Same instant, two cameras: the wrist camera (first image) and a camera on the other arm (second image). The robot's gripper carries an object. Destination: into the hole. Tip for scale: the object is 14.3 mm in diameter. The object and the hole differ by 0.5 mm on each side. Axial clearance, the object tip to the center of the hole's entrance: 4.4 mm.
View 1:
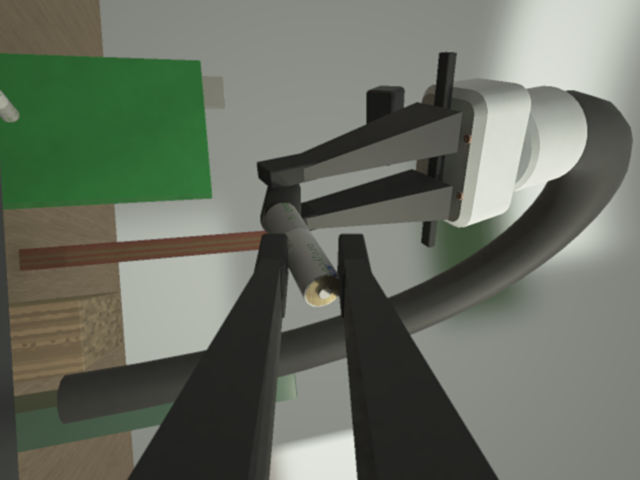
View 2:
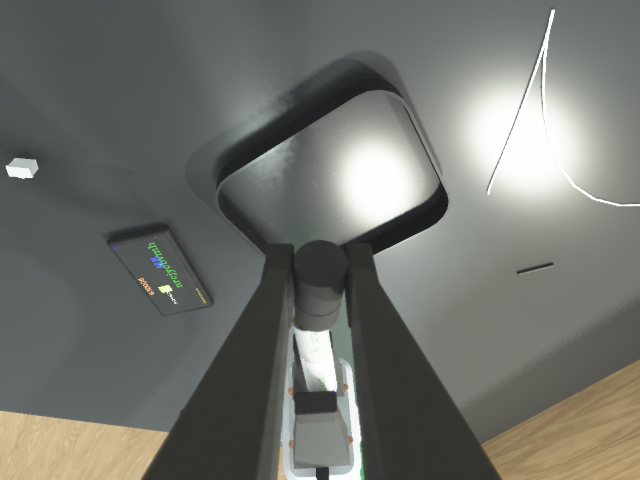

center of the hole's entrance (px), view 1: (280, 219)
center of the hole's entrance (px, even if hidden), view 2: (316, 311)
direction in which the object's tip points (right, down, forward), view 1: [-0.37, -0.54, 0.76]
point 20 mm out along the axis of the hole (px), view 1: (277, 239)
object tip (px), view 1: (281, 217)
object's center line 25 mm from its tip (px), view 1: (300, 249)
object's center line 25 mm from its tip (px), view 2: (316, 355)
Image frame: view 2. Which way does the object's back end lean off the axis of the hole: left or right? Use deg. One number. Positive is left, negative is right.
-10
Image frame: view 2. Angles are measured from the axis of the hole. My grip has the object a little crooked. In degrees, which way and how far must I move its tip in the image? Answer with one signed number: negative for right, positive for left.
-10°
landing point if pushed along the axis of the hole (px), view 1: (281, 213)
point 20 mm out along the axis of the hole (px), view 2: (315, 329)
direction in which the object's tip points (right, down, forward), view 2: [-0.11, -0.80, -0.59]
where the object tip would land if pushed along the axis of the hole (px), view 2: (309, 313)
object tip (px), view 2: (308, 317)
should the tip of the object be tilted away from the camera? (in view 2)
no
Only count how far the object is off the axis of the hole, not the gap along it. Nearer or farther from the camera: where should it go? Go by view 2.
farther
